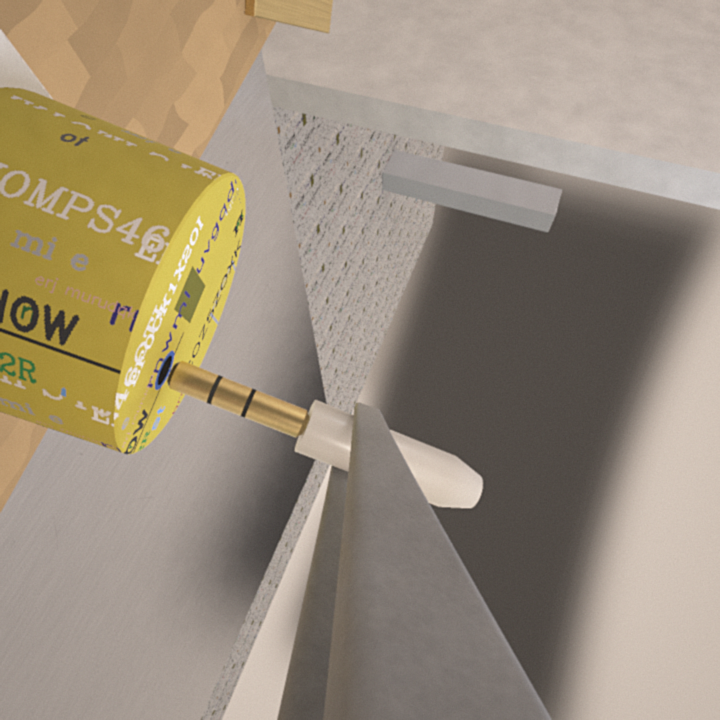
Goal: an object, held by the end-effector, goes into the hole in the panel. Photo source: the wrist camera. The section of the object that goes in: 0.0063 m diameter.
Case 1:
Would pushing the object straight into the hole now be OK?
Yes. It's lined up and straight, so push it straight in.
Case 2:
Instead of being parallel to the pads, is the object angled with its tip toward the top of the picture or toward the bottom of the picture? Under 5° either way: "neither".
neither
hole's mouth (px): (164, 370)
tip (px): (172, 372)
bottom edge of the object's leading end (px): (167, 382)
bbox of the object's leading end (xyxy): [167, 363, 176, 382]
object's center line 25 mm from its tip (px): (283, 416)
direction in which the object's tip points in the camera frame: [-0.91, -0.38, -0.13]
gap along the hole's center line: 1.5 mm
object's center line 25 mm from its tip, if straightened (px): (285, 413)
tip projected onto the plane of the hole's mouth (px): (164, 370)
